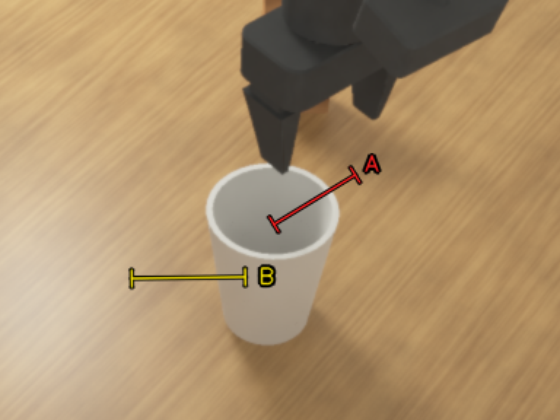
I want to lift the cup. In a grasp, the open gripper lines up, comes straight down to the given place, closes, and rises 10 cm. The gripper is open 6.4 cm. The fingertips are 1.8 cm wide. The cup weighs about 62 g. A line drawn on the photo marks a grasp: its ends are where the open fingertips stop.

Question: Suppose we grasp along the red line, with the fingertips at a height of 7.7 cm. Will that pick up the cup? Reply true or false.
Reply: true
